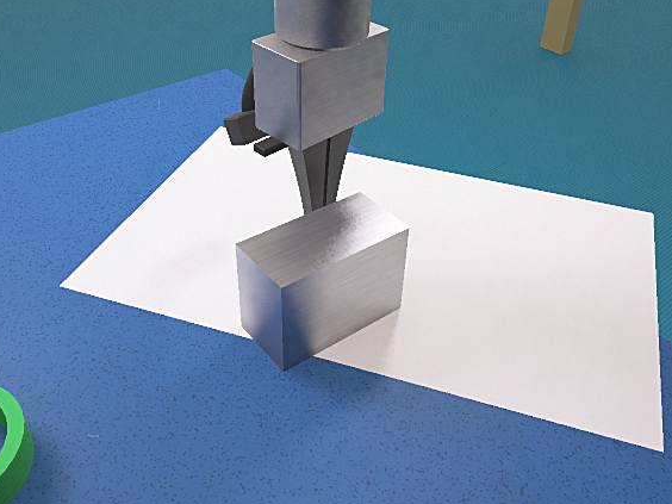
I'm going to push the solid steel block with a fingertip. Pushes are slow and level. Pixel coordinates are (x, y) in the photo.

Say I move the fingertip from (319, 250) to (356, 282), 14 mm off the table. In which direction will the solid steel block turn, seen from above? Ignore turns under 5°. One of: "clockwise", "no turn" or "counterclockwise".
clockwise
